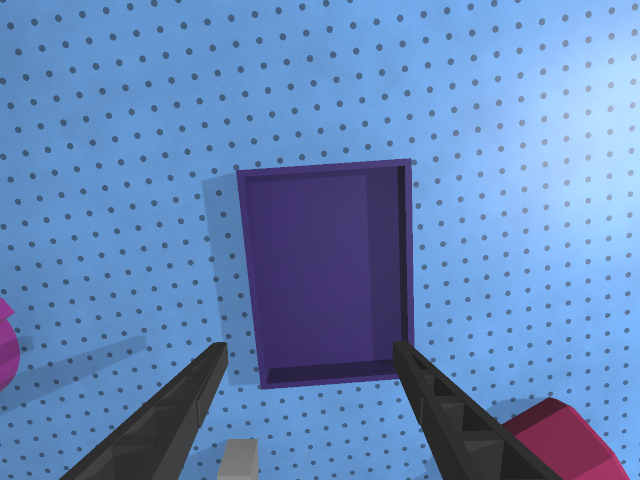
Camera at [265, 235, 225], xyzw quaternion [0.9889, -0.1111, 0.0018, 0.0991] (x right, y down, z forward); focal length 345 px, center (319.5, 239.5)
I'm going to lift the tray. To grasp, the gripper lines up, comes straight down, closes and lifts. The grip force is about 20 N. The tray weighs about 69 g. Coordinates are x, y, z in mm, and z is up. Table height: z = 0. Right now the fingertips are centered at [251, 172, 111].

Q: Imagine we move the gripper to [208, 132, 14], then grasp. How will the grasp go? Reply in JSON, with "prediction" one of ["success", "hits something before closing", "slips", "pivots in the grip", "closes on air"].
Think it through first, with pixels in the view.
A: Open fingertips: [217, 345] and [306, 344]
Their height above the table: 14 mm
Way in: clear.
The fingers overlap it by 7 mm from their tips.
Width at the pads: 4 mm
Once gripped, the pads press on it head-on.
Weight: about 69 g
Center of mass: [330, 274], 65 mm horizontally from the middle of where it's gripped
The pads can hold that.
Answer: {"prediction": "success"}
